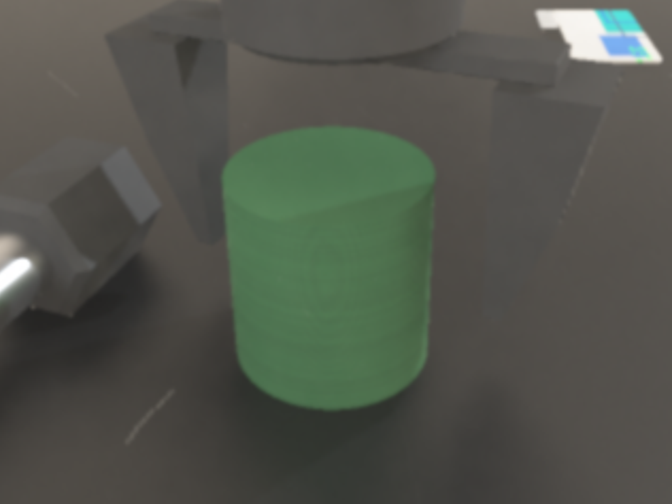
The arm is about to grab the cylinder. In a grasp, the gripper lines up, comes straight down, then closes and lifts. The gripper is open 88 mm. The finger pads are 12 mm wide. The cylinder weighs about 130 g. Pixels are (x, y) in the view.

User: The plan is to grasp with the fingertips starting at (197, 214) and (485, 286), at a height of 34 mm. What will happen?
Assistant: It's held firmly, and lifts cleanly.
